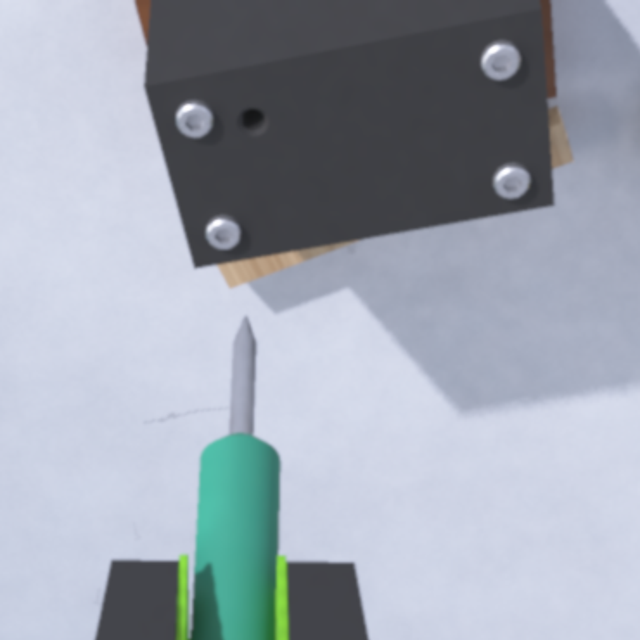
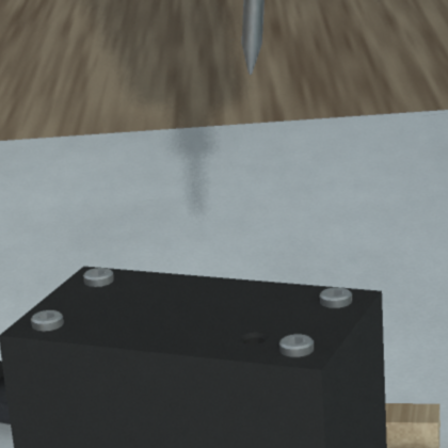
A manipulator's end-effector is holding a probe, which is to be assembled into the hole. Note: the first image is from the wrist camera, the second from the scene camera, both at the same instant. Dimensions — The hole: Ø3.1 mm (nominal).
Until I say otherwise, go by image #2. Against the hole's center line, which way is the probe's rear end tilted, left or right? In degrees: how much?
7° right
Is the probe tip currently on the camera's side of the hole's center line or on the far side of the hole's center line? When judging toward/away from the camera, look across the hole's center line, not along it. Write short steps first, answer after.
Image #2: tip at (250, 74), hole at (254, 338)
Image #1: tip at (245, 316), hole at (252, 121)
Let g be the gap along the axis, d the offset away from image #2's camera, and s the offset to the right in image #2
s ≈ 1.9 mm
In image #2 it looks 35.5 mm out along the axis: 0.91 g + 0.41 d = 35.5
In image #1 it looks -0.9 mm across the axis (right is positive): 0.55 d - 0.84 s = -0.9
Solving: g = 38.4 mm, d = 1.3 mm
Final answer: far side
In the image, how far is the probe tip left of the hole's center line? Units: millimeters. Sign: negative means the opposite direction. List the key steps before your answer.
Tip at (250, 74), hole at (254, 338)
Gap along the axis ≈ 38.4 mm
Pushed straight in, it lands at (266, 334)
Its miss has a component of 12.9 px right
Scale that way ≈ 6.96 px/mm
Offset = 12.9 / 6.96 = 1.9 mm
Final answer: -1.9
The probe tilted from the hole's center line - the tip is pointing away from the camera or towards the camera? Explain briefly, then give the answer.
If it were straight, the probe would be seen about 76° from end-on
It's seen about 83° from end-on
Its rear end leans 83 - 76 = 7° away from the camera, so its tip points towards the camera
Final answer: towards
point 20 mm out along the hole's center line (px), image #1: (253, 210)
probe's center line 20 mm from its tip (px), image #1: (240, 453)
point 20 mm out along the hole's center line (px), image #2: (245, 207)
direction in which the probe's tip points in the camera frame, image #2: [-0.03, 0.96, 0.28]
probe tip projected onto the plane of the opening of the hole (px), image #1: (246, 135)
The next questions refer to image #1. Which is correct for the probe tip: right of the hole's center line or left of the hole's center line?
left
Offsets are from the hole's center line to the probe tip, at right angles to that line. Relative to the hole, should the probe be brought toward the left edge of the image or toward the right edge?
It should be brought toward the right edge.
